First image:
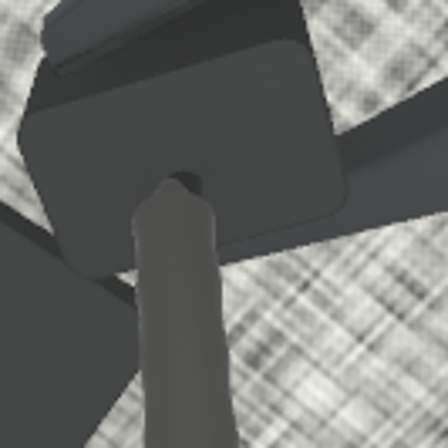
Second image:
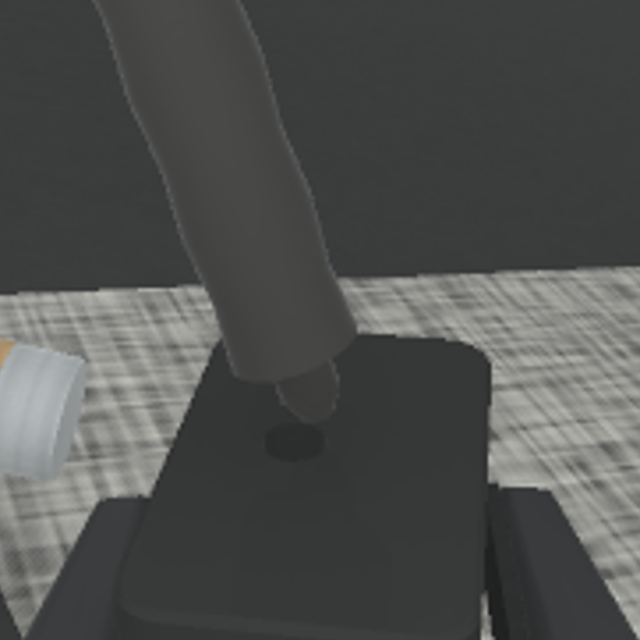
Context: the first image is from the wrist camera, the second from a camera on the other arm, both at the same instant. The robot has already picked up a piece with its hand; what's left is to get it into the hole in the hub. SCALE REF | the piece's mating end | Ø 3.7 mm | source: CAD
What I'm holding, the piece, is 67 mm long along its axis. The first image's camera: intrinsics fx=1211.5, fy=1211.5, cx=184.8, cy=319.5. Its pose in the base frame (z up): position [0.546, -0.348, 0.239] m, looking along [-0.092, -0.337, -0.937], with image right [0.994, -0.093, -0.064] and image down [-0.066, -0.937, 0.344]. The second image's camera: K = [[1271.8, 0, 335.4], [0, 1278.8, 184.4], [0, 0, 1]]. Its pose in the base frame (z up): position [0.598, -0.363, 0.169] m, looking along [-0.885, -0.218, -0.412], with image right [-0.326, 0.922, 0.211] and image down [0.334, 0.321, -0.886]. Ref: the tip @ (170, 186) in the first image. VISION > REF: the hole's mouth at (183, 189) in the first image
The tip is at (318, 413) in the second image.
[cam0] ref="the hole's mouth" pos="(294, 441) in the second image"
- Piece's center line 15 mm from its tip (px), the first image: (180, 302)
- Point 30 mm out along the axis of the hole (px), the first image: (181, 356)
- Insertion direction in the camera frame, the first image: [0.01, -0.53, 0.85]
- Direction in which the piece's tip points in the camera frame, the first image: [-0.06, -0.76, 0.64]
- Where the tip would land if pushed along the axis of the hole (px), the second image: (318, 435)
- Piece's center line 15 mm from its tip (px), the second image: (237, 190)
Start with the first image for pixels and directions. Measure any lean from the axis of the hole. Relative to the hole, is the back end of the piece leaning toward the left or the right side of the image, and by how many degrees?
Toward the right side, 4 degrees
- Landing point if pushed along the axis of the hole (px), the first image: (171, 179)
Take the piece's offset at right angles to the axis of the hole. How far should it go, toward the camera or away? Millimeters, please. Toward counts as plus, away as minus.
-1.0 mm
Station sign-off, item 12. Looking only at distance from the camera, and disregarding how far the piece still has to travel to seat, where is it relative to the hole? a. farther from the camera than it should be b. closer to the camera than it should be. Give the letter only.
b
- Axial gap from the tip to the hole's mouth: 0.0016 m
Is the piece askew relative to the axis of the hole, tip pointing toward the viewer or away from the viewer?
Toward
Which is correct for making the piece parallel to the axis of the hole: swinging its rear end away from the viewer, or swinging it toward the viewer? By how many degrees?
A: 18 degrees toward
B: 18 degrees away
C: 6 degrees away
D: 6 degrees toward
A
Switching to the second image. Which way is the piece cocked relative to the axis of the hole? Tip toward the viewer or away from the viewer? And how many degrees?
5 degrees toward
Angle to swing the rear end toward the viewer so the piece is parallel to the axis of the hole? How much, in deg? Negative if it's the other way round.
5
